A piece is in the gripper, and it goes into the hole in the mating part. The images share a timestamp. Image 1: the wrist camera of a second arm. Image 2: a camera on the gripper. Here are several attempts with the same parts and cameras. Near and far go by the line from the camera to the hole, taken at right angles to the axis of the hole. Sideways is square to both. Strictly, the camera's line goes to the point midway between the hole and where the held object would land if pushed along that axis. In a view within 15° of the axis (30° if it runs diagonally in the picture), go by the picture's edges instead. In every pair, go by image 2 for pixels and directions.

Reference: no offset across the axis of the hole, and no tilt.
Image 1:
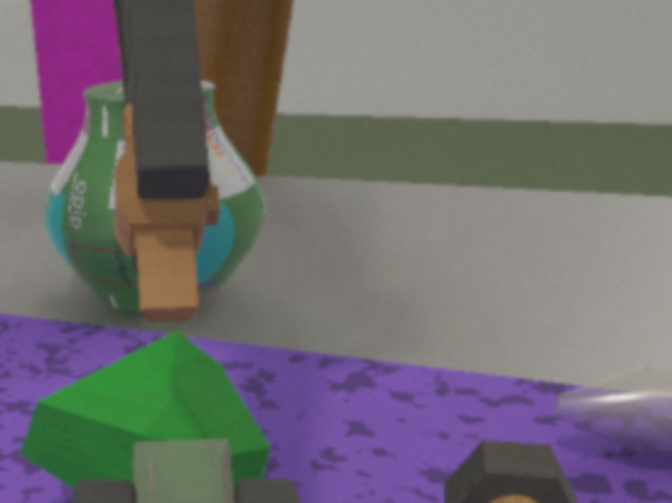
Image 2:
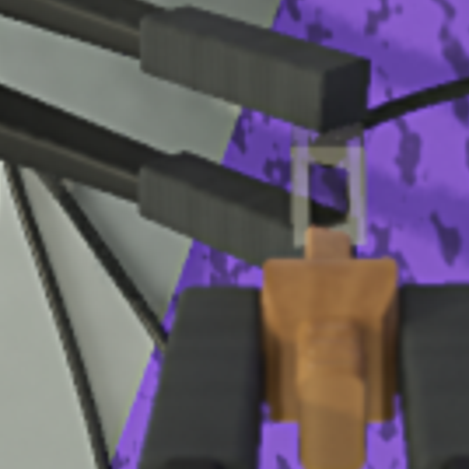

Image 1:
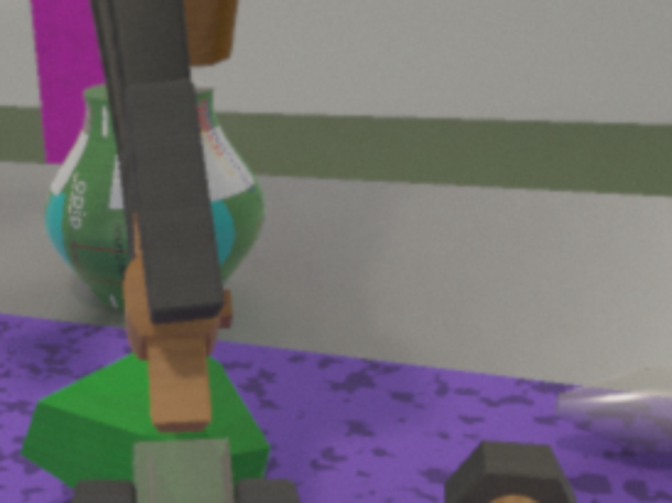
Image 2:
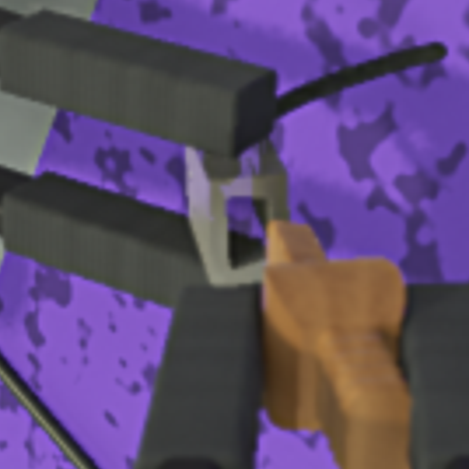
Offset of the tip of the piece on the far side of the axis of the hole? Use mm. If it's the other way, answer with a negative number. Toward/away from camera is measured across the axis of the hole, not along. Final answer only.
2.6

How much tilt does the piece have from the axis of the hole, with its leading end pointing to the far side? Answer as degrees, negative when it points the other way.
0

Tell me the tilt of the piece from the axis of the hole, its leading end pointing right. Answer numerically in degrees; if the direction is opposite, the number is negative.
0

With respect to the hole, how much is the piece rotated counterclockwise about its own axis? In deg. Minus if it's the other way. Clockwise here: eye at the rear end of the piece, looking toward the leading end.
-3
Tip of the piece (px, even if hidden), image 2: (288, 254)
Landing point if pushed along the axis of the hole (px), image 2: (279, 235)

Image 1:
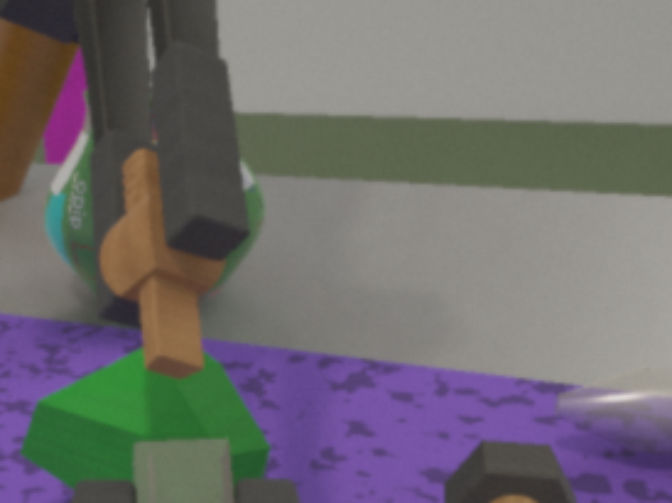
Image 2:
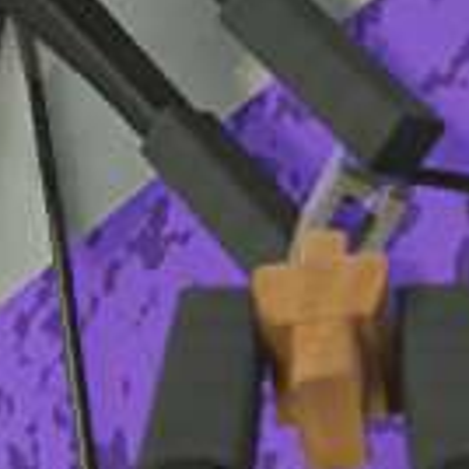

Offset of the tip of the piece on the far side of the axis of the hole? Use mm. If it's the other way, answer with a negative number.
-0.9

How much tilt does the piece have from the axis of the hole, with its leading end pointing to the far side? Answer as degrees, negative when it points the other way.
-1

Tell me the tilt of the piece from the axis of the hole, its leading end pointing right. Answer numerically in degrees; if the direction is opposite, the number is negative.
-4

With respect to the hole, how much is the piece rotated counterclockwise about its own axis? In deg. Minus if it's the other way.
35
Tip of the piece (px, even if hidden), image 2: (328, 262)
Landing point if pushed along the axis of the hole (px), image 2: (335, 226)
